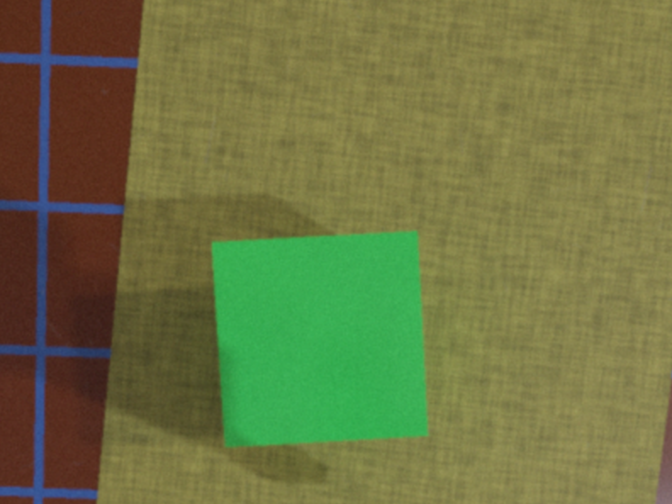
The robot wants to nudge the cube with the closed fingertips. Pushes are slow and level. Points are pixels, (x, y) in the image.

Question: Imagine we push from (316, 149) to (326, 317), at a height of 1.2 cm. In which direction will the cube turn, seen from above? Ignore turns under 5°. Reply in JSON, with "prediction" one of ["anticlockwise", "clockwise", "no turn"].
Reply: {"prediction": "no turn"}

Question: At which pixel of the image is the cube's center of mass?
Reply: (326, 345)

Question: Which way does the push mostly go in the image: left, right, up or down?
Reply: down
